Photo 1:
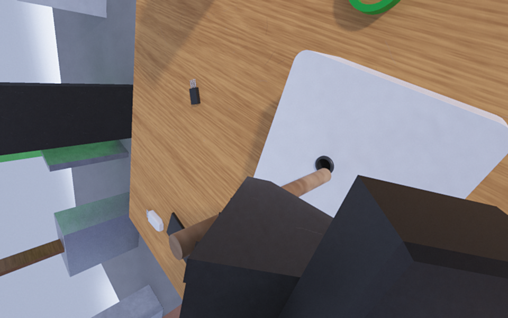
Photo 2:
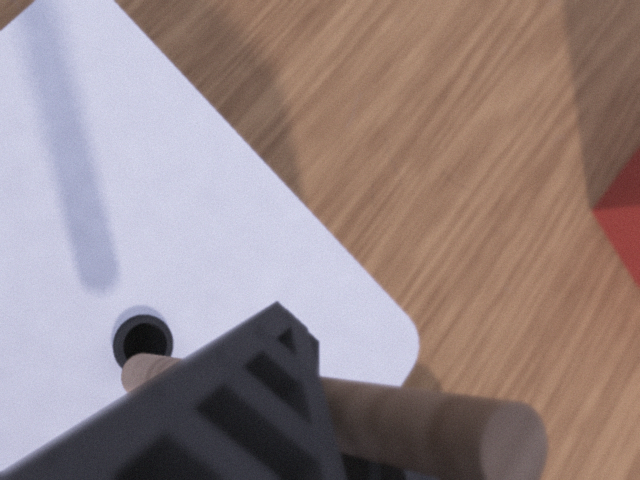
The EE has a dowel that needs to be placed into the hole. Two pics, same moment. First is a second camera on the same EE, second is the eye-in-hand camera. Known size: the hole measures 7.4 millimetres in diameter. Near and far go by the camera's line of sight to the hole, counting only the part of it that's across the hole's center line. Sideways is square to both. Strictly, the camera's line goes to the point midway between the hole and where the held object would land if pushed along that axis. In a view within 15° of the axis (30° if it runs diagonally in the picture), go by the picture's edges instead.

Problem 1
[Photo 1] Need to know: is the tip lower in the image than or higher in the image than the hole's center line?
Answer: lower

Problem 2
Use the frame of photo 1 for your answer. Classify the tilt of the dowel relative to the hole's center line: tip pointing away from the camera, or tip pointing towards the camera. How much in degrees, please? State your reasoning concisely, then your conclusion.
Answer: Tip at (324, 175)
50 mm back along its center line: (248, 211)
If it were straight, that would be at (251, 213)
The difference has a component of 1.8 px away from the camera
At about 1.99 px/mm, that's 1.8 / 1.99 = 0.9 mm
Its rear end leans asin(0.9 / 50) = 1° that way, so its tip points towards the camera
Answer: 1° towards

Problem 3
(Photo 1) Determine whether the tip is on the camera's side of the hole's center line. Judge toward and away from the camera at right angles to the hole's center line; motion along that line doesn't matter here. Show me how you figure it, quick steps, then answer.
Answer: Photo 1: tip at (324, 175), hole at (323, 165)
Photo 2: tip at (142, 375), hole at (145, 345)
Let g be the gap along the axis, d the offset away from photo 1's camera, and s the offset downward in photo 1
s ≈ 4.2 mm
In photo 1 it looks 1.4 mm out along the axis: 0.51 g + 0.86 d - 0.03 s = 1.4
In photo 2 it looks 0.5 mm out along the axis: 0.34 g - 0.45 d - 0.83 s = 0.5
Solving: g = 7.9 mm, d = -2.9 mm
Answer: yes

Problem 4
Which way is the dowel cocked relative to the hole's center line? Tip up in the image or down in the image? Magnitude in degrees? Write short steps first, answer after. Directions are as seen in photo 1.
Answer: Tip at (324, 175)
50 mm back along its center line: (248, 211)
If it were straight, that would be at (251, 213)
The difference has a component of 2.4 px up in the image
At about 3.16 px/mm, that's 2.4 / 3.16 = 0.8 mm
Its rear end leans asin(0.8 / 50) = 1° that way, so its tip points down in the image
Answer: 1° down
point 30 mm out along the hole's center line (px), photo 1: (289, 181)
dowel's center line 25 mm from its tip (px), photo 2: (212, 389)
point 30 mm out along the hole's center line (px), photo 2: (224, 359)
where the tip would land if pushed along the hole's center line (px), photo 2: (125, 371)
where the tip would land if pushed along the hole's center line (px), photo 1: (332, 171)

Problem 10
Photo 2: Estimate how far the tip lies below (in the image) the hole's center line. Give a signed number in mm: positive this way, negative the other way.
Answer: +4.6

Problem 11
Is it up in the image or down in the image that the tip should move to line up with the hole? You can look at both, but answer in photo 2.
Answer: up
